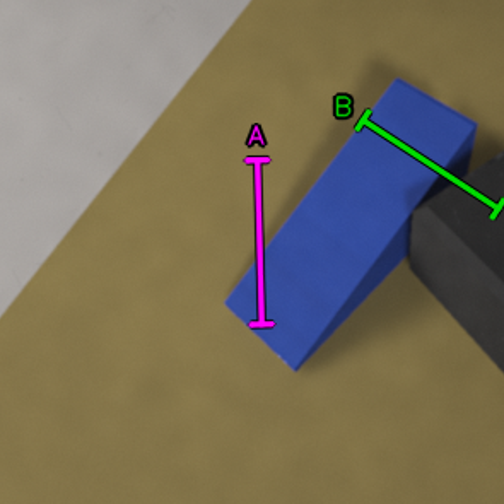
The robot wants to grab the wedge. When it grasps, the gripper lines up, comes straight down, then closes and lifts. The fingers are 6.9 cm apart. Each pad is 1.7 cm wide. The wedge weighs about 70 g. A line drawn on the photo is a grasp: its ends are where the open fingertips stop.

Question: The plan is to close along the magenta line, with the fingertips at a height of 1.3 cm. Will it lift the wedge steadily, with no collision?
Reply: No.
